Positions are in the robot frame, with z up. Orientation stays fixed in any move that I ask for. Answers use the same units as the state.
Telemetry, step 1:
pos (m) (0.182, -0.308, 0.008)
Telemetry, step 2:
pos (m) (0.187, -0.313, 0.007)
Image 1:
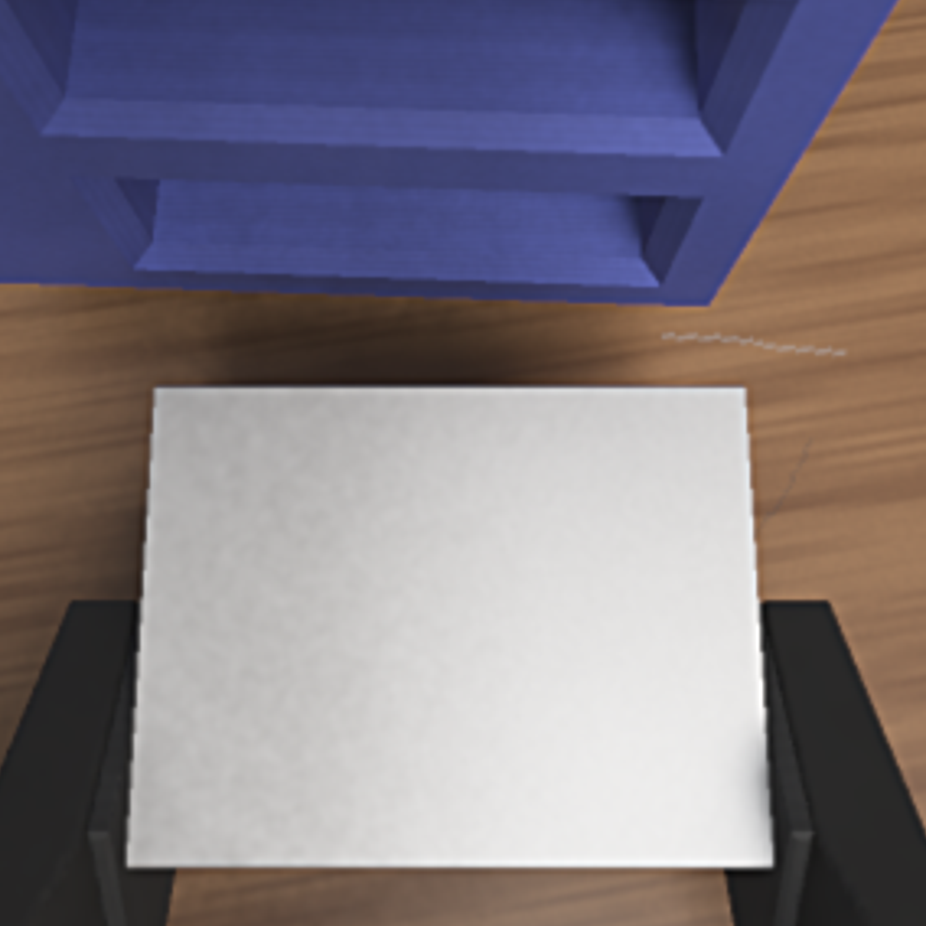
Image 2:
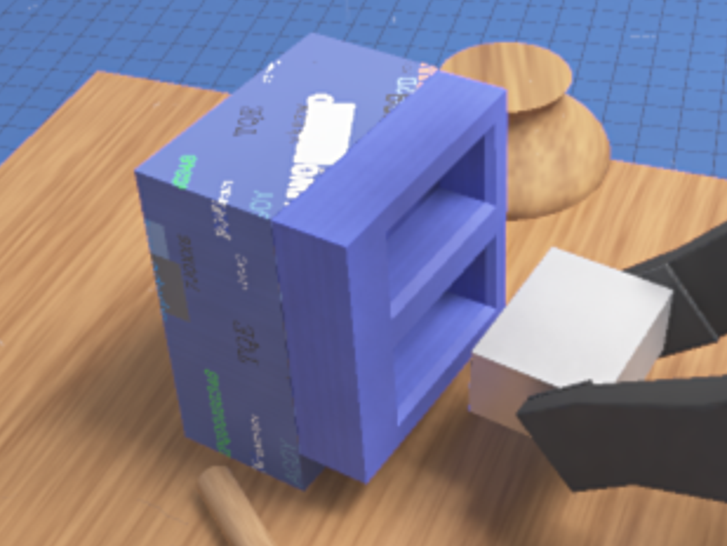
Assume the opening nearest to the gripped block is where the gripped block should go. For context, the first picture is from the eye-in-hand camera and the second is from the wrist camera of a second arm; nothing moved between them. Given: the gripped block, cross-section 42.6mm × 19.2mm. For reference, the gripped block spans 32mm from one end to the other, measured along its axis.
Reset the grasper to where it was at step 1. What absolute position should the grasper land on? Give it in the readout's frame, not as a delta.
(0.182, -0.308, 0.008)
